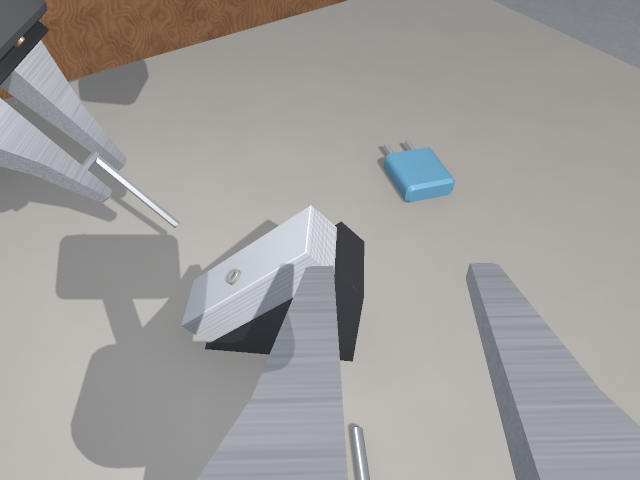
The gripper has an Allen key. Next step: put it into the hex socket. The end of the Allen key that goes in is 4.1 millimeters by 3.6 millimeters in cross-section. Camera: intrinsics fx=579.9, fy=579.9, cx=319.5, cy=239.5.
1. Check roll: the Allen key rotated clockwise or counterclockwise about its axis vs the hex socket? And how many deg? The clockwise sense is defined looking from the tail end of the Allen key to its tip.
Unclear from this view: somewhere between 29° clockwise and 28° counterclockwise. I'd look again from closer, or from another side.

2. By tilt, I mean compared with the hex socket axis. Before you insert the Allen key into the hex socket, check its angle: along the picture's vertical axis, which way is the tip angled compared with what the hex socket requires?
Down

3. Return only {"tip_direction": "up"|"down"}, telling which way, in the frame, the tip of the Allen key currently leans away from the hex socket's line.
{"tip_direction": "down"}

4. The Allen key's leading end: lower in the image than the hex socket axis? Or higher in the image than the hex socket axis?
Higher

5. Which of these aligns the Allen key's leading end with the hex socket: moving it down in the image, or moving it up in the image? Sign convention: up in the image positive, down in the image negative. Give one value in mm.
-4.9

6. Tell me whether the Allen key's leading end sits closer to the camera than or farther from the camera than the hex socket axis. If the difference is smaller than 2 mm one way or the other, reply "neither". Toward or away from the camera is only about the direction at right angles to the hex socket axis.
neither

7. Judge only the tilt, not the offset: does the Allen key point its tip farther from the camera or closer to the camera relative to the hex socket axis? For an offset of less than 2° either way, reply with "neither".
Closer

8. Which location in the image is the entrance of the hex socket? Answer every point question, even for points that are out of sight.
[231, 275]

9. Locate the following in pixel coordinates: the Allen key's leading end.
[177, 225]

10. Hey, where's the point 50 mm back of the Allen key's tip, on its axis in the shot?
[95, 158]

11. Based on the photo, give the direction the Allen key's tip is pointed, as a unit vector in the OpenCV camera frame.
[0.67, 0.62, 0.40]

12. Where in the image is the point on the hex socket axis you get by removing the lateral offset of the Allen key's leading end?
[171, 233]

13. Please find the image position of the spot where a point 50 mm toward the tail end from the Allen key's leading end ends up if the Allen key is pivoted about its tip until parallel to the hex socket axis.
[92, 164]

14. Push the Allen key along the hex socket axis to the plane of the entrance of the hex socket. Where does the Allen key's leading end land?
[237, 268]
